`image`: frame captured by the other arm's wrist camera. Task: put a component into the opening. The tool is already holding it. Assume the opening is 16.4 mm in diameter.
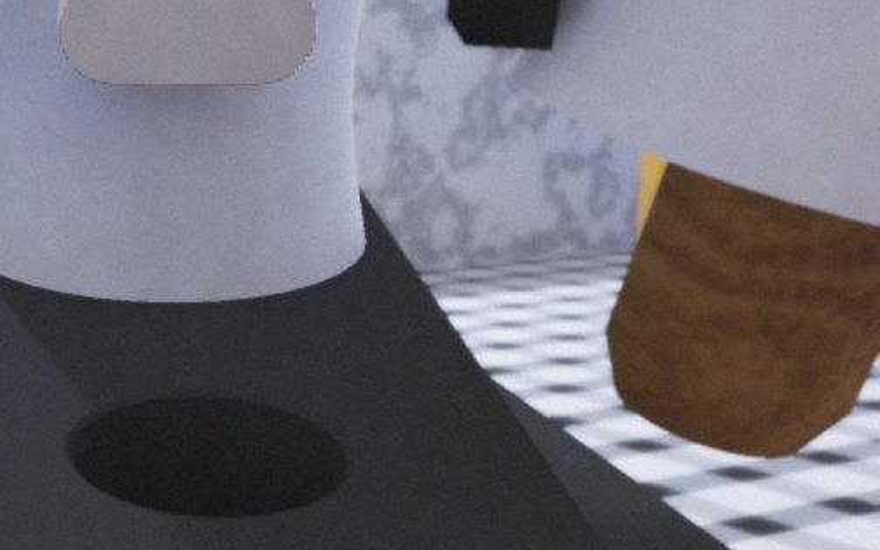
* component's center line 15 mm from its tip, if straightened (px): (755, 171)
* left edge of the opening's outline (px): (76, 430)

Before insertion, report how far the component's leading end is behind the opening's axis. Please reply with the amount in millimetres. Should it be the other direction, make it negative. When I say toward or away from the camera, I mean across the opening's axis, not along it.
12

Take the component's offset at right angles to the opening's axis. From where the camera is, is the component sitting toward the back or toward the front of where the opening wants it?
back
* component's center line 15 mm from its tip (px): (804, 178)
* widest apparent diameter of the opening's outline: 277 px
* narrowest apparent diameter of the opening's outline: 122 px

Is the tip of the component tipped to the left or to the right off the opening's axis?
left
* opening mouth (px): (208, 448)
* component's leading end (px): (706, 412)
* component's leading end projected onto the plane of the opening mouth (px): (703, 428)
